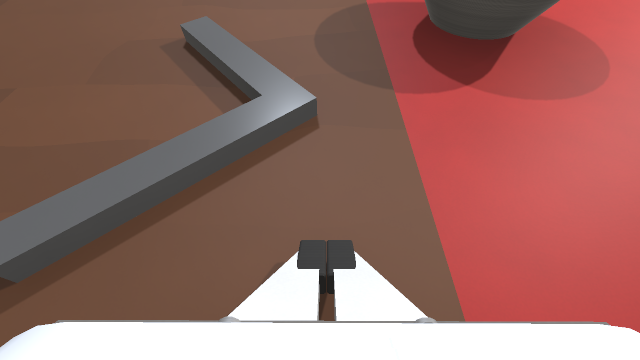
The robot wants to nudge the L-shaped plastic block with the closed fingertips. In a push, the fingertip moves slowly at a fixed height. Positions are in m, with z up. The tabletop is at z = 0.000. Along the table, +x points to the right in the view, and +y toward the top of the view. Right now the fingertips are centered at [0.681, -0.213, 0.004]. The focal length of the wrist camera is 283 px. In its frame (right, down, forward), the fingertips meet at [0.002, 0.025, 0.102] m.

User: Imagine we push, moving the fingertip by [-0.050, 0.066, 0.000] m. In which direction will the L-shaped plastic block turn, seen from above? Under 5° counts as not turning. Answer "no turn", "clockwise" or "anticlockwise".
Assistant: no turn
